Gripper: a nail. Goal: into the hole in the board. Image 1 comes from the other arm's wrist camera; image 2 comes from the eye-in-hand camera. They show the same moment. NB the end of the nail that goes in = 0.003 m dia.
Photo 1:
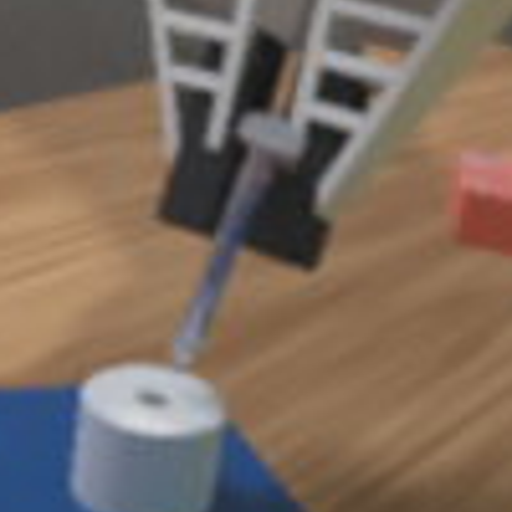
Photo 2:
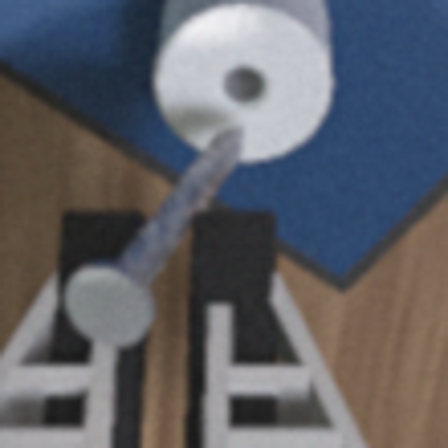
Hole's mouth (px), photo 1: [155, 397]
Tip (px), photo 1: [172, 375]
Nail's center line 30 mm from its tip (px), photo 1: [263, 156]
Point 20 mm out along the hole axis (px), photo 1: [178, 227]
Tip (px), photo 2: [241, 127]
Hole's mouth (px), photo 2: [243, 87]
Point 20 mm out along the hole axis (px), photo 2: [239, 210]
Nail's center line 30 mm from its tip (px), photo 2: [122, 287]
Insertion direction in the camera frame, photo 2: [0.00, -0.61, 0.79]
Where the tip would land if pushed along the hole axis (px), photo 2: [241, 118]
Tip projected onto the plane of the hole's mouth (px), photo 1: [170, 388]
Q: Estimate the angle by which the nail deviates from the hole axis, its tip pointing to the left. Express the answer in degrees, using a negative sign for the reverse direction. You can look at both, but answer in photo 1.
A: 11
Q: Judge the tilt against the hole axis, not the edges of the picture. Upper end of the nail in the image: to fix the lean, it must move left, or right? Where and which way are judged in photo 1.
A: left
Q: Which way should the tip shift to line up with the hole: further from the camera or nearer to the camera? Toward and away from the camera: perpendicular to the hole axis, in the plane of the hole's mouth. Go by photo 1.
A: Nearer
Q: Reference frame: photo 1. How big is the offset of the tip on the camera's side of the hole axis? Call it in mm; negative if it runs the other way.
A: -2.8
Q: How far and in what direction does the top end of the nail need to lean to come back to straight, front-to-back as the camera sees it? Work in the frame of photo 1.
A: 13° away from the camera
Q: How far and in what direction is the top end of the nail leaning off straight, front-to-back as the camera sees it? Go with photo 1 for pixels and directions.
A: 13° toward the camera
